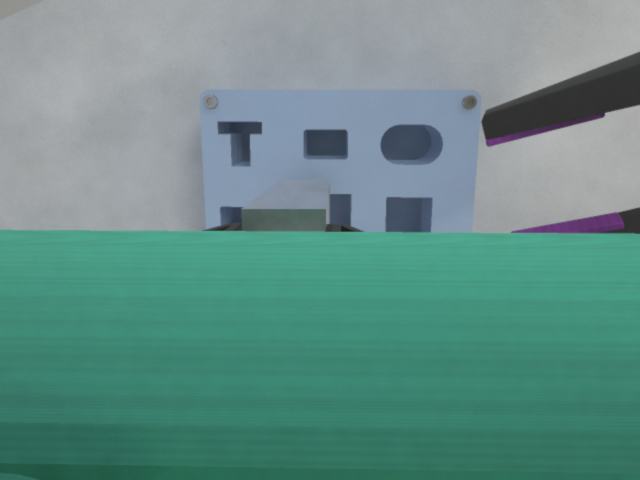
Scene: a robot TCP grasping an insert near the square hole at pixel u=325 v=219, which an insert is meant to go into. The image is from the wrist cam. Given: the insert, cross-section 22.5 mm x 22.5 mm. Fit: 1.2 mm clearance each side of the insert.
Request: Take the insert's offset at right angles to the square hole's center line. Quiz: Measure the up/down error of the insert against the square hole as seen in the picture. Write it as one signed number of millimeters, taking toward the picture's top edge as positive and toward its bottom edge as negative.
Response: +9 mm
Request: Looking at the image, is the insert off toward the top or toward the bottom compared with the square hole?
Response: It's off toward the top of the image.
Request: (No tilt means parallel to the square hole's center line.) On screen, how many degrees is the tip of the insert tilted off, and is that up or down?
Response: 2°, down
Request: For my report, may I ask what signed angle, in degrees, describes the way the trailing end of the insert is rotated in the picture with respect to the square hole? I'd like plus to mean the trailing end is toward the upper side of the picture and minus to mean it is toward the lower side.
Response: +2°
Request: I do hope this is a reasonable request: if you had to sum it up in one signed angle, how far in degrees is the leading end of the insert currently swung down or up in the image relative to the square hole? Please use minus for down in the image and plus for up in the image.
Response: -2°
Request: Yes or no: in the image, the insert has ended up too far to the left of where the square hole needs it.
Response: Yes
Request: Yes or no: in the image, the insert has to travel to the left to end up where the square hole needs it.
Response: No
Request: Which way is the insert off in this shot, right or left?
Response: It's off to the left.
